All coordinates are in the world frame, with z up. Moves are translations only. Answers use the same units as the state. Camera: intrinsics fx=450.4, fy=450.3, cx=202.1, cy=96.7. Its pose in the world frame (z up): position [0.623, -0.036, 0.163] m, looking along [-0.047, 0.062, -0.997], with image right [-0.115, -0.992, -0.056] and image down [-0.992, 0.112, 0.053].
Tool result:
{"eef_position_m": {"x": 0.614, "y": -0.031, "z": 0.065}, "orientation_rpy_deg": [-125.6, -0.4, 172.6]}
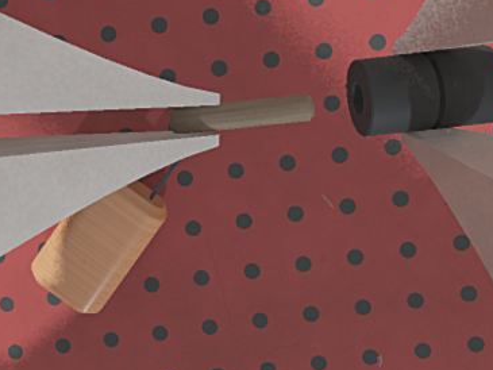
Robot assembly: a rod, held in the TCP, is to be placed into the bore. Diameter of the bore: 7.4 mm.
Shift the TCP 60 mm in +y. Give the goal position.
{"x": 0.614, "y": 0.029, "z": 0.065}
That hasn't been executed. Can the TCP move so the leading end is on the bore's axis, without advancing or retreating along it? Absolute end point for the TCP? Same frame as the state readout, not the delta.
{"x": 0.614, "y": -0.031, "z": 0.060}
